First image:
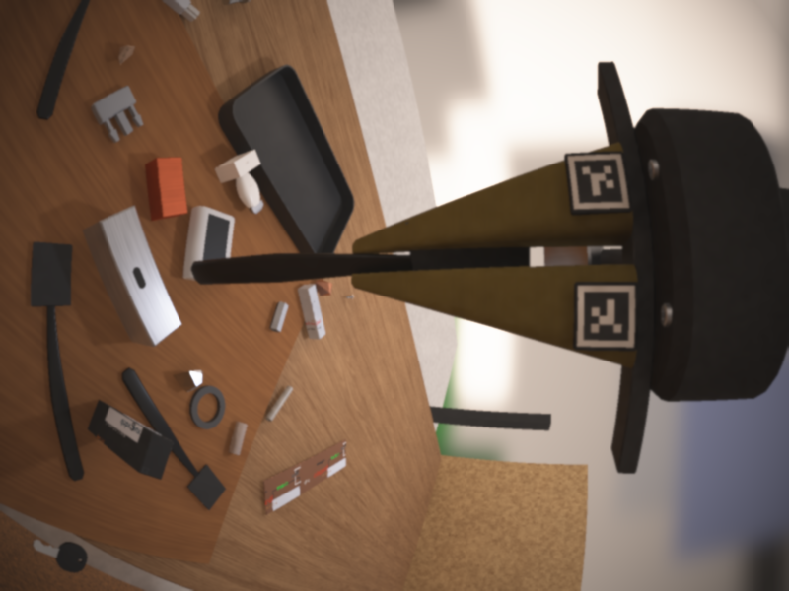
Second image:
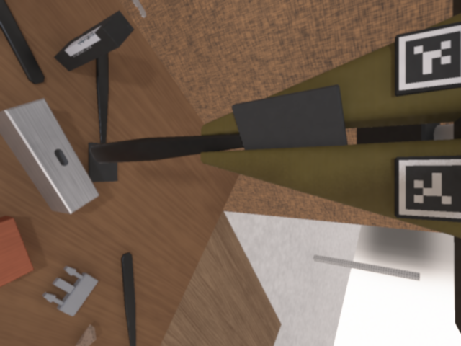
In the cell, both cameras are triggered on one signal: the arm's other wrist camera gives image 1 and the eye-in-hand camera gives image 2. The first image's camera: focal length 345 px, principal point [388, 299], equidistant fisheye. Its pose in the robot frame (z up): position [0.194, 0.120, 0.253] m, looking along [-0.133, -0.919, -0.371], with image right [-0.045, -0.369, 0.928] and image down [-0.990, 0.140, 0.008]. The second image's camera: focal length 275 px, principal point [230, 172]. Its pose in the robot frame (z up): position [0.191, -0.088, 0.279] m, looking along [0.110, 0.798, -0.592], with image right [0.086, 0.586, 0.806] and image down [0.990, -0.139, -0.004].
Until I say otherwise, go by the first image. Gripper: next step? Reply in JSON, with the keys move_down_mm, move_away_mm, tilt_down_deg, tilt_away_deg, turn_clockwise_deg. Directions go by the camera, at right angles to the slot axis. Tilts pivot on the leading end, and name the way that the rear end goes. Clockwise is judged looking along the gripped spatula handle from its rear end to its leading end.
{"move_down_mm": -0.1, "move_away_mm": -4.2, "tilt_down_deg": 0, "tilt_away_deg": 0, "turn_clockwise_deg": 0}

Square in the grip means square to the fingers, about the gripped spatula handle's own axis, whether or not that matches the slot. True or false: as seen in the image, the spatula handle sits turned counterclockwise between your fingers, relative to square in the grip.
True

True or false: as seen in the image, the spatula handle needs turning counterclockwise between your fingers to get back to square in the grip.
False
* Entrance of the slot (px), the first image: [139, 277]
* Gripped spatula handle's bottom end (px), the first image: [194, 273]
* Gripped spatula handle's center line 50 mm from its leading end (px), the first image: [260, 269]
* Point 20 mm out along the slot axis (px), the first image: [153, 276]
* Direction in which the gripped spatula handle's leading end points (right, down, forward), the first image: [-0.93, -0.01, 0.37]
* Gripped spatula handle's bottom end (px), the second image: [94, 154]
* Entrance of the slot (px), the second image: [61, 157]
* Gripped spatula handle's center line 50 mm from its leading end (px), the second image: [139, 150]
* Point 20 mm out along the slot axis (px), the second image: [73, 156]
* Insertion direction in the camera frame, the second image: [-0.81, 0.00, 0.59]
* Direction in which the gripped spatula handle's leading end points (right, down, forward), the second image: [-0.80, 0.01, 0.59]
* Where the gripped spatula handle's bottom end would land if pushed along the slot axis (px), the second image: [55, 157]
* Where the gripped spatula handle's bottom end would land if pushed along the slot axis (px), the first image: [144, 277]
